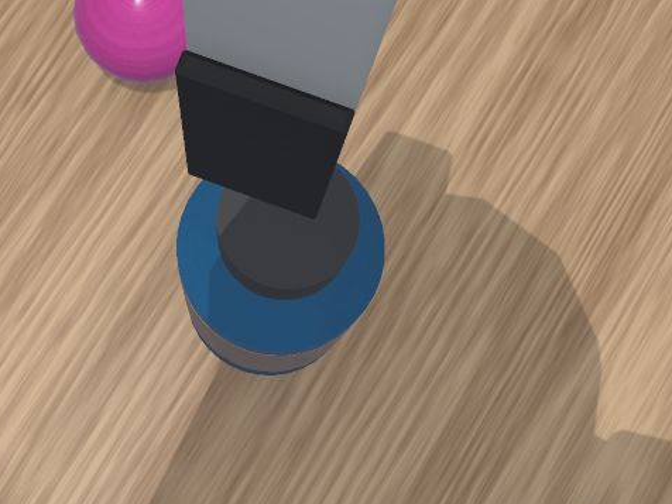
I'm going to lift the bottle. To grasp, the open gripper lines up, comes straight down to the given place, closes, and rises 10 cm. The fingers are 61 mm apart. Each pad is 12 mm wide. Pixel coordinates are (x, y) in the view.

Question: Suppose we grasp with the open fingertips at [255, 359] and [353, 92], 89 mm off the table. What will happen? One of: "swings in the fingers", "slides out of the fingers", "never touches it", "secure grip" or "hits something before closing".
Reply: secure grip
